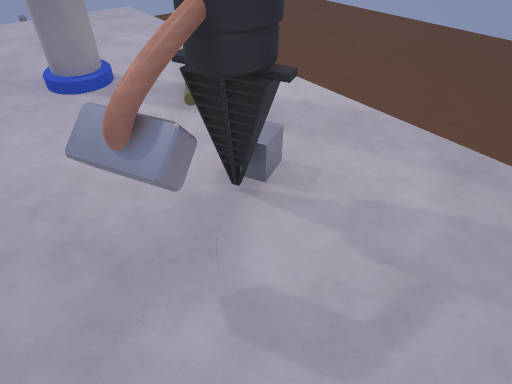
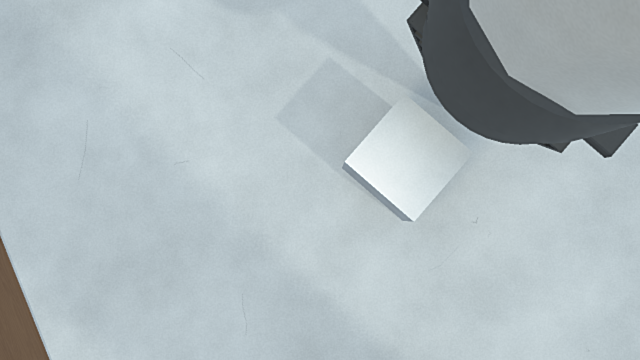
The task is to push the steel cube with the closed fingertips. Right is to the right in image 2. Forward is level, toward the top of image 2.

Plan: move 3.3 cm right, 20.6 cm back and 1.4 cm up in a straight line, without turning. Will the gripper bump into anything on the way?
Yes.
